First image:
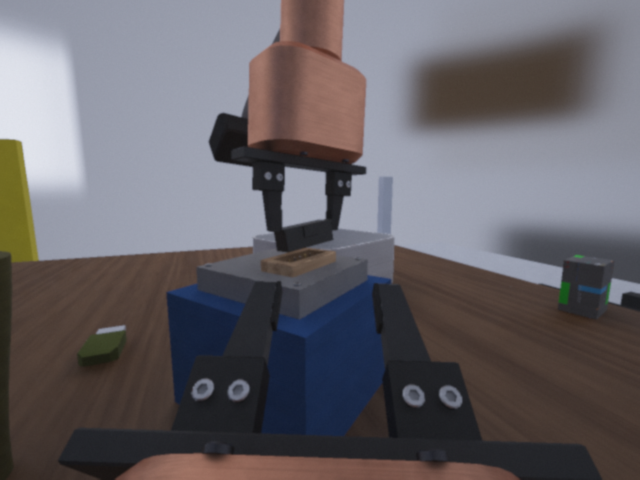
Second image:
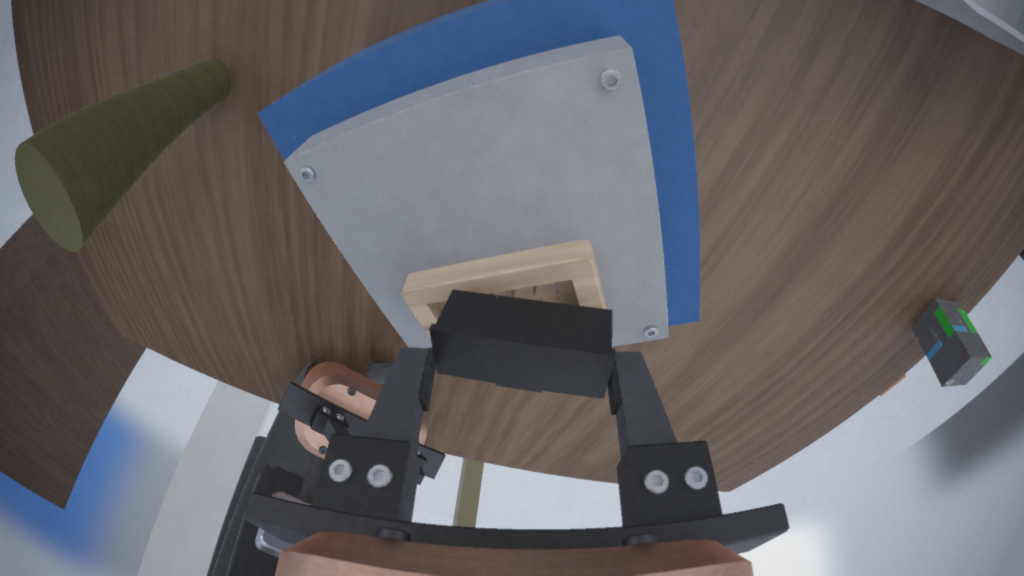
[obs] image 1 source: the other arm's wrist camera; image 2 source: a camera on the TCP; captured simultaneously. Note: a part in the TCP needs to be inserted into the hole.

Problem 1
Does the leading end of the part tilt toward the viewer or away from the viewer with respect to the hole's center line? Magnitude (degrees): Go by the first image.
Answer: 1 degree toward

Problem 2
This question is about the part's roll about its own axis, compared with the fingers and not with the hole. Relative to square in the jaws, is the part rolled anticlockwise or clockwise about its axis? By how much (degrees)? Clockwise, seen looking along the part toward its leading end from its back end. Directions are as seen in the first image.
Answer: 0 degrees

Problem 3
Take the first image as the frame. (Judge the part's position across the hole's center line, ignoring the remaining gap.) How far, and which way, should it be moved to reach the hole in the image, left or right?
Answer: 3.7 mm left

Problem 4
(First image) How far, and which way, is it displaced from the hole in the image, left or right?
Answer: 3.7 mm right

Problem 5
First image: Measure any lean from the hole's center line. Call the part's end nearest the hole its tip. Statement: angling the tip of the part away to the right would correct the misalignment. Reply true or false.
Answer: false

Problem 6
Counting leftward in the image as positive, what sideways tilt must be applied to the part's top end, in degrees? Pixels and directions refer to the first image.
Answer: -8°

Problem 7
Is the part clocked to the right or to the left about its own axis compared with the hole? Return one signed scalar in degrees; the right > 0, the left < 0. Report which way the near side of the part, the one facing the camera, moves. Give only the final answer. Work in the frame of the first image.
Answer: -17

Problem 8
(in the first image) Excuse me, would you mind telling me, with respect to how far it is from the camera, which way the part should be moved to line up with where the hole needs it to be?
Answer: Nearer the camera

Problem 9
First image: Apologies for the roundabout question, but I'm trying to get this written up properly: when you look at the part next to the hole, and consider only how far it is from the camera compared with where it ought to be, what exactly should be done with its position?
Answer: Move it closer to the camera

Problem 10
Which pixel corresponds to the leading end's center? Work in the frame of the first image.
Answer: (306, 245)

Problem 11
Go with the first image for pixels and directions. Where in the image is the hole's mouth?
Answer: (300, 255)

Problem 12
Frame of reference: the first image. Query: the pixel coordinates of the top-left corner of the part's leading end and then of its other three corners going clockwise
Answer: (277, 251), (320, 239), (333, 240), (288, 252)

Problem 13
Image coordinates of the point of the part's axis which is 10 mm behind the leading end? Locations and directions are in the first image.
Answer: (303, 231)

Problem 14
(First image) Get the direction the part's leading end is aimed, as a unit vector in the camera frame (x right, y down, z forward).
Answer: [0.14, 0.98, 0.14]

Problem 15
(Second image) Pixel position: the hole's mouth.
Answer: (504, 312)

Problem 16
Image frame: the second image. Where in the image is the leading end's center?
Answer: (530, 321)

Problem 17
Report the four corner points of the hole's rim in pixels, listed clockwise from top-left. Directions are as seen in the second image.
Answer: (426, 304), (572, 279), (583, 320), (449, 339)

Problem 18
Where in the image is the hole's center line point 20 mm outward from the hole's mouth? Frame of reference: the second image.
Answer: (495, 374)

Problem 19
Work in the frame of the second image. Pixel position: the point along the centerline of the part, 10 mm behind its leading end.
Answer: (523, 349)

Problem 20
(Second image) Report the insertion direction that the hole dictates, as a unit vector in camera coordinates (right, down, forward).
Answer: [0.09, -0.69, 0.72]

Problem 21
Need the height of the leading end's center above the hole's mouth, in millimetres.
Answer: 5.5

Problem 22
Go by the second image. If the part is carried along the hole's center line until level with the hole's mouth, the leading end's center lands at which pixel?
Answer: (531, 305)

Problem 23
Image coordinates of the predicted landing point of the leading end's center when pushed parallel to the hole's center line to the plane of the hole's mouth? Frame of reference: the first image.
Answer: (306, 253)

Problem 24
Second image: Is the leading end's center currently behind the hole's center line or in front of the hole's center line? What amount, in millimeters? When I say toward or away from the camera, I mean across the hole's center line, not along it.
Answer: 3.9 mm in front
